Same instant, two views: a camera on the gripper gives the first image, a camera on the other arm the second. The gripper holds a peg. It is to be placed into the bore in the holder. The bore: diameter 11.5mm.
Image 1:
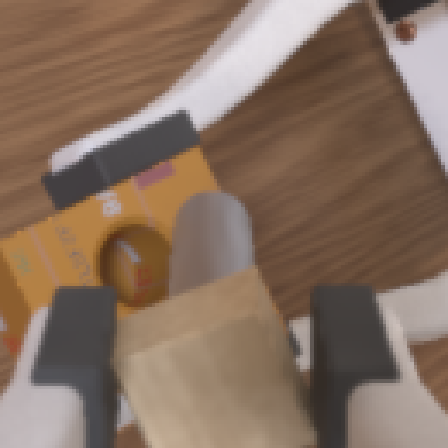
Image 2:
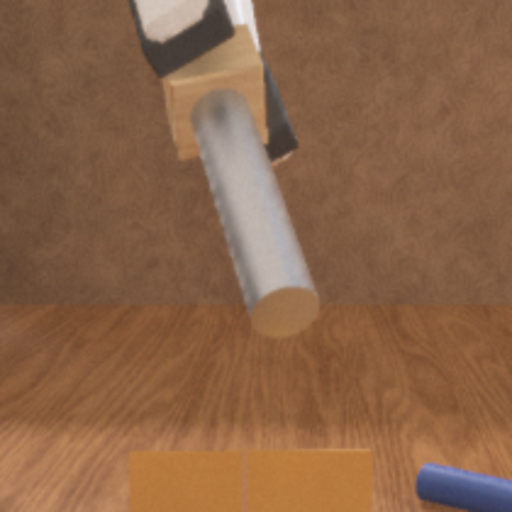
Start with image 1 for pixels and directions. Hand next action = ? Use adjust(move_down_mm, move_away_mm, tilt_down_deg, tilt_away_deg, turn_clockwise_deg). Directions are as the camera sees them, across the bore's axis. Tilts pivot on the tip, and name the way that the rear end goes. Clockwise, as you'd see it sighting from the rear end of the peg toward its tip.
adjust(1.7, -2.8, -16, 30, 0)
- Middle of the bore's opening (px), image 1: [140, 265]
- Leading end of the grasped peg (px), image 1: [211, 227]
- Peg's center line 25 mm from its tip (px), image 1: [213, 294]
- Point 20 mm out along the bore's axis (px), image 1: [197, 246]
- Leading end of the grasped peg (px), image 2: [285, 312]
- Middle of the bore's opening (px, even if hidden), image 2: [276, 460]
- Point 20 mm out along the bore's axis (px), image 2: [275, 314]
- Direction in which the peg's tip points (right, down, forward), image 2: [0.22, 0.81, -0.54]
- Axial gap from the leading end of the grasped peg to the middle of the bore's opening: 19.6 mm
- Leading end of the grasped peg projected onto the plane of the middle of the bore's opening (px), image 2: [286, 458]
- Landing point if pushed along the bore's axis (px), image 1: [154, 247]
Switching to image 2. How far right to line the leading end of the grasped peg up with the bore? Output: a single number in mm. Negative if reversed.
-1.4
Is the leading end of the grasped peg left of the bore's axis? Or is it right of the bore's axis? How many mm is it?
1.4 mm right
